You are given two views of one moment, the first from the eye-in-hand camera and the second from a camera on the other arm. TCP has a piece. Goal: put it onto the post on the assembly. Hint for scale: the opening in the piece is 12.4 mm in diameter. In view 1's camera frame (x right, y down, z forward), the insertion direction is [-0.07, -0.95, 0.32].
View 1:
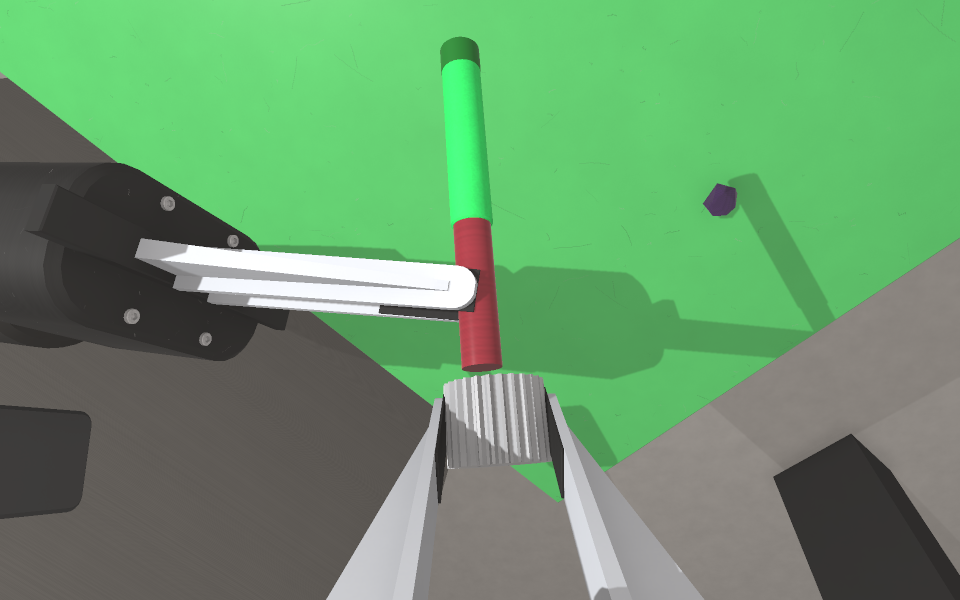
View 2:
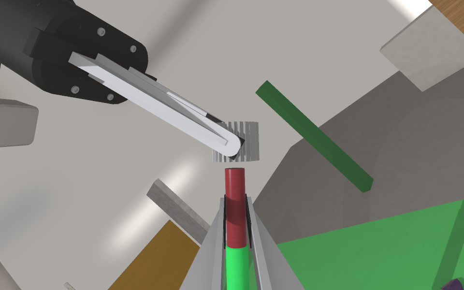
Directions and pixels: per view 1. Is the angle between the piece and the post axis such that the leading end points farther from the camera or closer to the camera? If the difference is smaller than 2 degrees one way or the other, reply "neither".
neither
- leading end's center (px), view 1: [493, 382]
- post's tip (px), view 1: [482, 367]
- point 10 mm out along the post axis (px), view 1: [484, 402]
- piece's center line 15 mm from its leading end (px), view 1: [497, 435]
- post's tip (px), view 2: [234, 168]
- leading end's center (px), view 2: [235, 160]
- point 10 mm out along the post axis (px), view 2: [234, 151]
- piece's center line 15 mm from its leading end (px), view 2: [235, 136]
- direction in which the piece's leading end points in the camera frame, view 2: [0.03, 1.00, -0.01]
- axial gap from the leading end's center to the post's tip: 4.6 mm
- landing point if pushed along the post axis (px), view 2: [236, 168]
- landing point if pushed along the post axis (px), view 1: [492, 367]
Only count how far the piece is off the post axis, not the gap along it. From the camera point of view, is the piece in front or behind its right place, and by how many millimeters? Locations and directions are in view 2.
Behind, 2.8 mm
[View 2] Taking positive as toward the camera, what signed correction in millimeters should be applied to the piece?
+2.8 mm
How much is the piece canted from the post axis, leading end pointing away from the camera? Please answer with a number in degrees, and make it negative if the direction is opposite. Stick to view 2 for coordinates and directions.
0
